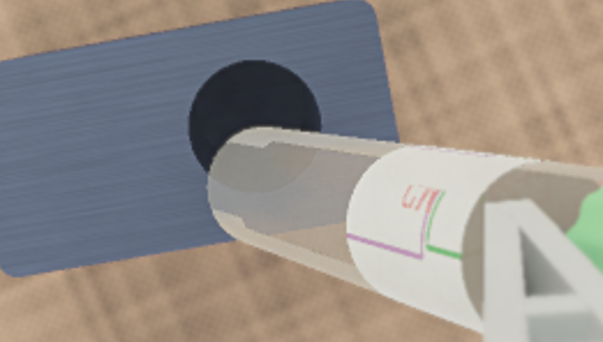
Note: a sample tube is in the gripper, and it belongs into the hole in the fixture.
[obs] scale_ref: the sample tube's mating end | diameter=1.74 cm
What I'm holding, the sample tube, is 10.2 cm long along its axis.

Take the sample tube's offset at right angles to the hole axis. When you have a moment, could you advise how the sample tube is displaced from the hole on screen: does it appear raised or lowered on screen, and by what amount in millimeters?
Lowered, 8 mm
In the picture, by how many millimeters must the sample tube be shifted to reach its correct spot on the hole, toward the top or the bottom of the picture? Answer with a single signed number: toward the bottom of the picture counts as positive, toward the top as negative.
-8 mm
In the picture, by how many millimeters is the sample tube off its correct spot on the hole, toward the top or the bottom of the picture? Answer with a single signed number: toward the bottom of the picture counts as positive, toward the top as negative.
+8 mm
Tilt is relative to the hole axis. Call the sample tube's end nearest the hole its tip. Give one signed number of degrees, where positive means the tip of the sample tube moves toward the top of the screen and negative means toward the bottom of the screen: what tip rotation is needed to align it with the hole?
2
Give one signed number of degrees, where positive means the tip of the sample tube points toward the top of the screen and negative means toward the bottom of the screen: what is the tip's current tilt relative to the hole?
-2
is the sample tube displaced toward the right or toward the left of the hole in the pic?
toward the right
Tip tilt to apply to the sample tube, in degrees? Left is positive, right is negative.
-19°
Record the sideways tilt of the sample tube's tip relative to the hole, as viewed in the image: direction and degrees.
Left, 19°
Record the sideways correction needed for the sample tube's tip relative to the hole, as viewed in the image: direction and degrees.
Right, 19°
